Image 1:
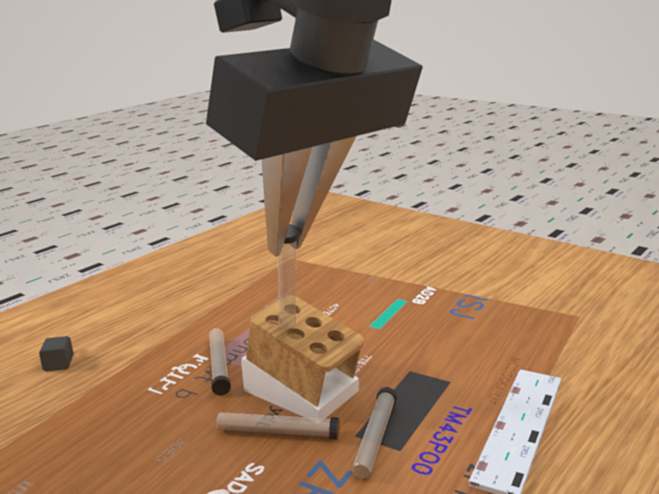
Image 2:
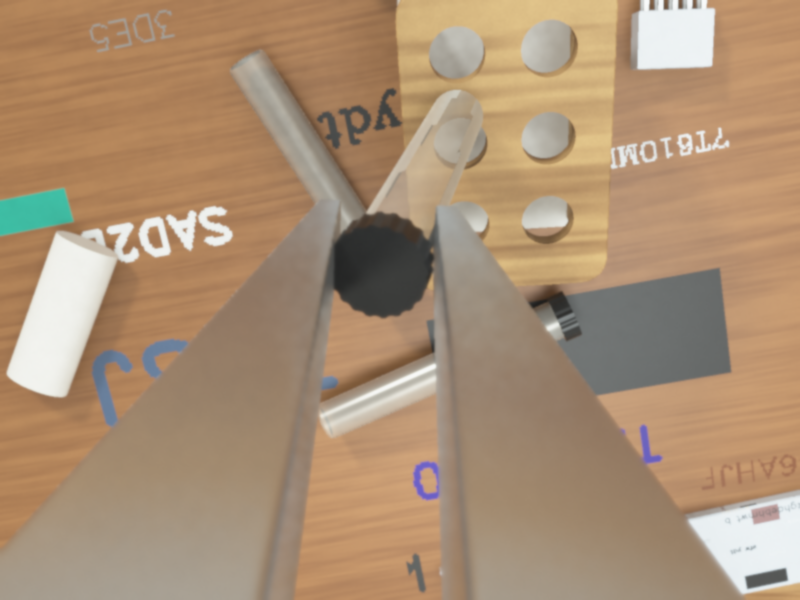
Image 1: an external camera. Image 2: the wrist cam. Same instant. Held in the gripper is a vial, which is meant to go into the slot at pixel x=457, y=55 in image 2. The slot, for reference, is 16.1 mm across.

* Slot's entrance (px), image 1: (274, 320)
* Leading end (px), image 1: (287, 324)
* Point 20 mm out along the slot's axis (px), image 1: (276, 302)
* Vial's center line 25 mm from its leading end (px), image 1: (287, 303)
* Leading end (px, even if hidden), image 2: (457, 114)
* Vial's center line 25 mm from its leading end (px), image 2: (444, 140)
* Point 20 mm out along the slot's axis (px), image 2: (461, 71)
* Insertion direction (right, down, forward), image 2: [0.01, -0.46, 0.89]
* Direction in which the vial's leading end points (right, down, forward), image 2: [0.19, -0.45, 0.87]
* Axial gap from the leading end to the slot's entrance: 5.4 mm
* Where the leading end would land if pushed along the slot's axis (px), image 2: (456, 109)
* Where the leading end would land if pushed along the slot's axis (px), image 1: (286, 328)
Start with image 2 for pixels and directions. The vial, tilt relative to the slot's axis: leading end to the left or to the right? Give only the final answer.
Right
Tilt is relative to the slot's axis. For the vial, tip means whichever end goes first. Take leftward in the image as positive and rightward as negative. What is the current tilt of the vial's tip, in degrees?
-11°
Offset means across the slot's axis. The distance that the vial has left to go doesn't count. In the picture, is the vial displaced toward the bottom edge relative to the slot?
Yes
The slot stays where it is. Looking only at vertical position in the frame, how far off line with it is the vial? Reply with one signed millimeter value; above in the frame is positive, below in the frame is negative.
-15.8 mm
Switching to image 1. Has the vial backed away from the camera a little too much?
No
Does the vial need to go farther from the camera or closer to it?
Farther from the camera, by 9.8 mm.
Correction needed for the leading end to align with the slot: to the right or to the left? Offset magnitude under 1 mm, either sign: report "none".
Left
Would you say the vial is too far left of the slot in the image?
No
